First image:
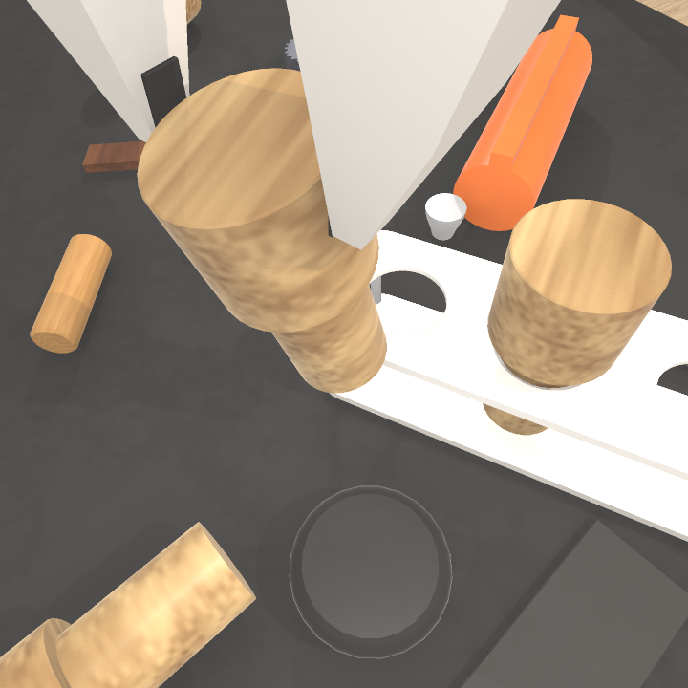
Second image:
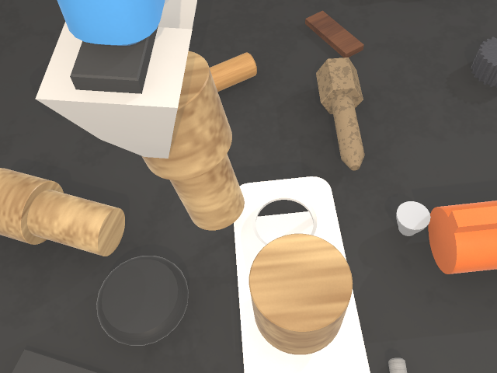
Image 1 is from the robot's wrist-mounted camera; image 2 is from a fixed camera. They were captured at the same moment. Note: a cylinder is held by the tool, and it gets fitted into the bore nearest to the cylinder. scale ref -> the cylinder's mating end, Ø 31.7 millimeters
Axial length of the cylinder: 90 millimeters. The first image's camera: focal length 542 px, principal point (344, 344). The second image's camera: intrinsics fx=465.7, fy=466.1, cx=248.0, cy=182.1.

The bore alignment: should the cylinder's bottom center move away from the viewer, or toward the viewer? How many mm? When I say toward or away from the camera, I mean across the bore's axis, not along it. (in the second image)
toward, 8.7 mm
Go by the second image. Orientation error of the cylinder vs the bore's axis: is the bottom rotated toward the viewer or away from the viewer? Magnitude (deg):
toward, 6.6°
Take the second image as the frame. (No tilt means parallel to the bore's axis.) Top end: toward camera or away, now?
away
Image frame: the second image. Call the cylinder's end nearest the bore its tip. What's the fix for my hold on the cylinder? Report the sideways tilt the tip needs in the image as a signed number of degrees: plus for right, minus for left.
-8.4°
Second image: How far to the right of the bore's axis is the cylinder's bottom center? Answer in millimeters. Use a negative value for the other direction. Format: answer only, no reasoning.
-36.9
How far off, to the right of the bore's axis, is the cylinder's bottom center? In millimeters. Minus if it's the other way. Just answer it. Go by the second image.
-36.9
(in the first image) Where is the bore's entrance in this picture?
(403, 296)
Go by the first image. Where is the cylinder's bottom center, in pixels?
(340, 349)
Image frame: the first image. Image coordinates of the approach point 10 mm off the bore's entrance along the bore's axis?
(404, 279)
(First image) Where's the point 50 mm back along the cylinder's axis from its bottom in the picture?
(297, 261)
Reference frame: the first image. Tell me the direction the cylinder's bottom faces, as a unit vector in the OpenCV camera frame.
[0.22, 0.47, 0.86]
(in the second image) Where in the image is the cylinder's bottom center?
(217, 206)
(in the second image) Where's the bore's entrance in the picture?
(284, 220)
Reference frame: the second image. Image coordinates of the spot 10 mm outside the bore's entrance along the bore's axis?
(284, 212)
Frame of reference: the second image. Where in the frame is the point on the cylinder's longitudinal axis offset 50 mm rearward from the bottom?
(189, 146)
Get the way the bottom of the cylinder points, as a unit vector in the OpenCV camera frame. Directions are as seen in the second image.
[0.22, 0.62, 0.76]
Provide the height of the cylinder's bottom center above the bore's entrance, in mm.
9.9 mm
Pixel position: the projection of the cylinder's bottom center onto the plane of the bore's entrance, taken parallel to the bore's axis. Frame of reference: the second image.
(219, 215)
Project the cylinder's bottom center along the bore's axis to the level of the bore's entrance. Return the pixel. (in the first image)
(342, 365)
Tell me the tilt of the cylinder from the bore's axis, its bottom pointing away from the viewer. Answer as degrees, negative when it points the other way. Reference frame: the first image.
+5.1
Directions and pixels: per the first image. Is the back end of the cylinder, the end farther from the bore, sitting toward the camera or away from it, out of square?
Toward the camera
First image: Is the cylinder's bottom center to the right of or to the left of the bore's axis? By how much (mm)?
left, 22.9 mm
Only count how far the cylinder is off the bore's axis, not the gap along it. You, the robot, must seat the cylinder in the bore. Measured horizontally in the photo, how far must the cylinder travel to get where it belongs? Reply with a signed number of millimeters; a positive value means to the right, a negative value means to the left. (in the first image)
+22.9 mm
